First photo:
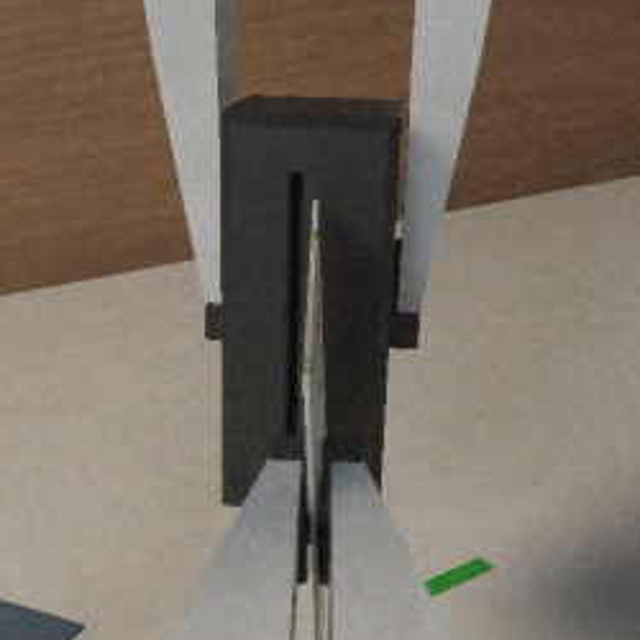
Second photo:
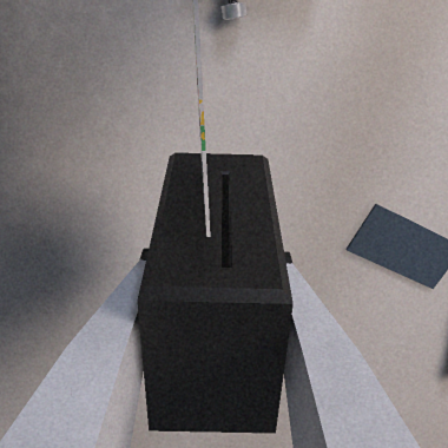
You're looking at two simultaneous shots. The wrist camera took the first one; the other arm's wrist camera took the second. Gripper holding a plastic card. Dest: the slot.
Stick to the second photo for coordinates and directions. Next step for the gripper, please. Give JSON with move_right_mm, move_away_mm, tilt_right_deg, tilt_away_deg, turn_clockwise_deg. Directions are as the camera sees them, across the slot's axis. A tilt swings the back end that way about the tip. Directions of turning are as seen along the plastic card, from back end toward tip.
{"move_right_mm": 5.8, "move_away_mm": -3.0, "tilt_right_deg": 4, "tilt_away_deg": -6, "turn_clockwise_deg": 3}
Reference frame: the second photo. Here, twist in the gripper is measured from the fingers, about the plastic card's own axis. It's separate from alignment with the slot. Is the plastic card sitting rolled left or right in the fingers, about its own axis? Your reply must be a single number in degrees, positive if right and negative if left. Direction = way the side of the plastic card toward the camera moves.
3
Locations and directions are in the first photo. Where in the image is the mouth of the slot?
(293, 312)
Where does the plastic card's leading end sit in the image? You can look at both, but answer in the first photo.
(320, 331)
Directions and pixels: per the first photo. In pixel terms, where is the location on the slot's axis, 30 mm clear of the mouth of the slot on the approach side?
(278, 352)
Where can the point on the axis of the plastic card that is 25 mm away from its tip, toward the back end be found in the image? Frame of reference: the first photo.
(319, 380)
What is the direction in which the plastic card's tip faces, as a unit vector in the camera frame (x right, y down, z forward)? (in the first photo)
[0.02, -0.48, 0.88]
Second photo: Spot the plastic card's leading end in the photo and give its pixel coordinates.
(205, 197)
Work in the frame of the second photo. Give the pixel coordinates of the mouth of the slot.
(225, 212)
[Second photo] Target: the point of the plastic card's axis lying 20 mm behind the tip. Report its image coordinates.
(201, 126)
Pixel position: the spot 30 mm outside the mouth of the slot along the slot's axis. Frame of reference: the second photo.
(228, 106)
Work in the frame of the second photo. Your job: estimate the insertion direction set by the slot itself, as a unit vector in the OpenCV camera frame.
[-0.03, 0.81, 0.59]
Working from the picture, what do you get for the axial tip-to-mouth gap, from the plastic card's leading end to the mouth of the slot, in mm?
2.9
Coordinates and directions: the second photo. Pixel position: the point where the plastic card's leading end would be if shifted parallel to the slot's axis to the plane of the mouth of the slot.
(205, 206)
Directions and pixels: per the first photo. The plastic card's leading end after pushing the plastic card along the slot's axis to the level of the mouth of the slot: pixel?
(321, 327)
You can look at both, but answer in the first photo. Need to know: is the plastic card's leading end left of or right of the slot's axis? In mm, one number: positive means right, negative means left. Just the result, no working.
6.4
